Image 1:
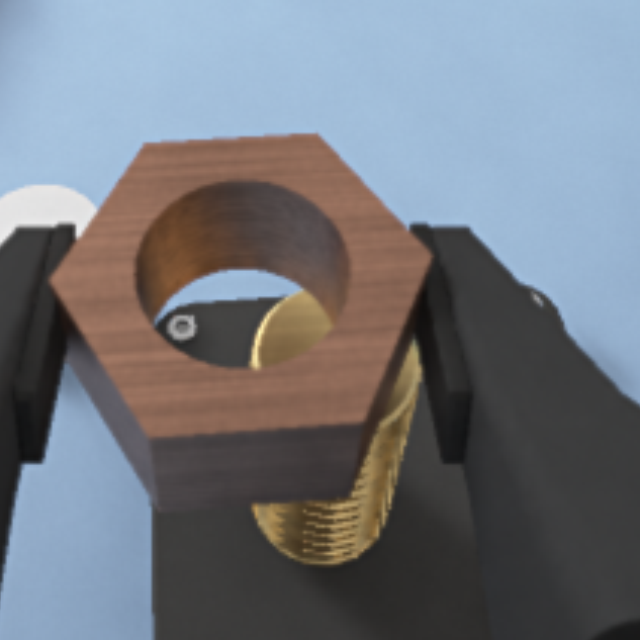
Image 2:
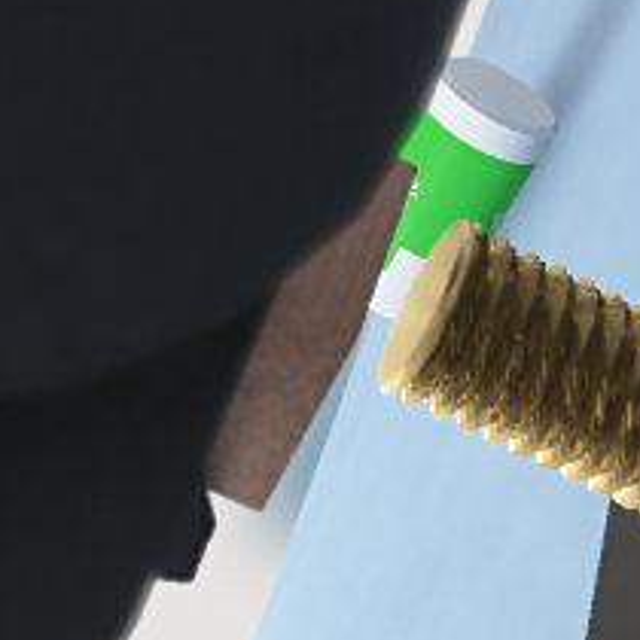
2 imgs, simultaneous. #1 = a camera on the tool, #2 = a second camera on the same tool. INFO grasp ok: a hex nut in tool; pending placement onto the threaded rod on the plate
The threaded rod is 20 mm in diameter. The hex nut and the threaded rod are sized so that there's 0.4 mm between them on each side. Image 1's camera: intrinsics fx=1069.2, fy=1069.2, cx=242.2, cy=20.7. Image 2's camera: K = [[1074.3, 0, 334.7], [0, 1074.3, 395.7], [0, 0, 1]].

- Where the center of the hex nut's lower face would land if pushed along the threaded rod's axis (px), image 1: (242, 388)
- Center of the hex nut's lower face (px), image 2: (325, 341)
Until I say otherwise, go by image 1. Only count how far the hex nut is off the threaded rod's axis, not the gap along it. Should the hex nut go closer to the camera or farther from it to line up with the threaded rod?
Farther
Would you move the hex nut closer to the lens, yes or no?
No
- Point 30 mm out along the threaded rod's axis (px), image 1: (355, 202)
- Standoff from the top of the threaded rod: 8.0 mm
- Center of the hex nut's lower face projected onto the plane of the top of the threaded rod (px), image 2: (403, 377)
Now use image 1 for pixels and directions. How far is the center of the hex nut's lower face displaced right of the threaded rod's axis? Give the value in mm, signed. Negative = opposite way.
-10.4
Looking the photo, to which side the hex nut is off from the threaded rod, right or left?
Left
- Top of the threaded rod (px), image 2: (418, 304)
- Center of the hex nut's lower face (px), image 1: (242, 353)
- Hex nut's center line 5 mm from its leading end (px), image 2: (276, 318)
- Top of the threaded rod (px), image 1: (336, 355)
